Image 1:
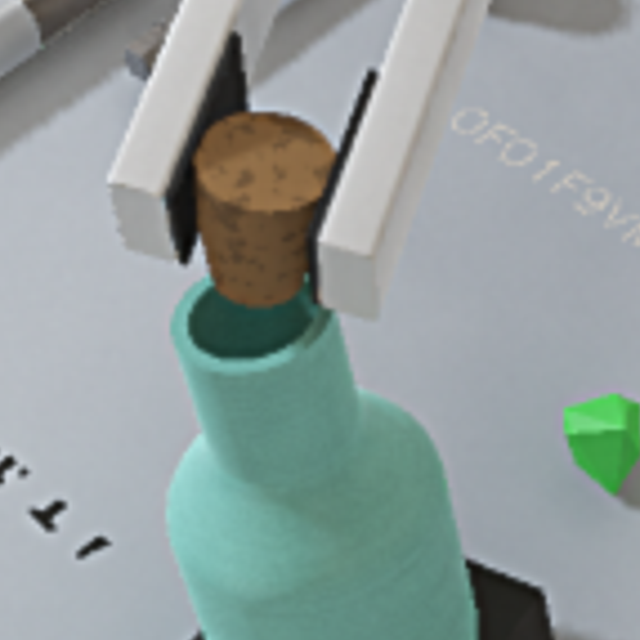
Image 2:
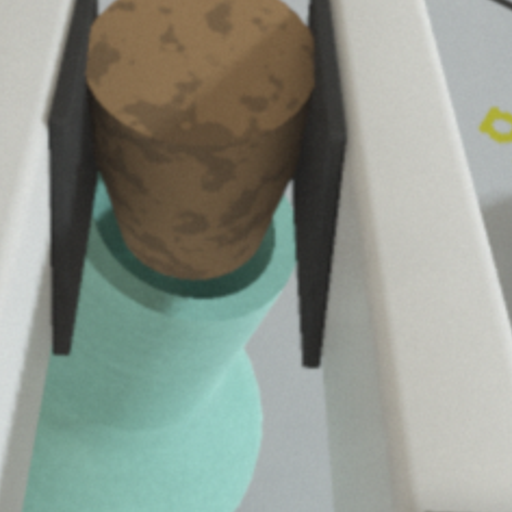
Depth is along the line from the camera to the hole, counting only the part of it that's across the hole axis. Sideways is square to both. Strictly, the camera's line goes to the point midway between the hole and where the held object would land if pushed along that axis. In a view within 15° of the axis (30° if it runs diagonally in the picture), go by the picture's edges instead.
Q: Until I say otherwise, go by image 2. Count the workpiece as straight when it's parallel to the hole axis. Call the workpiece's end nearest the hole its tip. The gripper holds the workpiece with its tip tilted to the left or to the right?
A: The tip is tilted to the right.
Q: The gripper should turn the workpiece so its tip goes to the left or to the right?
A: So the tip goes to the left.
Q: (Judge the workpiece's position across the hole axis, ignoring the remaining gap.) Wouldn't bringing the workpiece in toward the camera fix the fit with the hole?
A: No
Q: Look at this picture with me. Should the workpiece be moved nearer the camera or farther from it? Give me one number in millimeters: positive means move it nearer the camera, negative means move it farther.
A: -4.0 mm
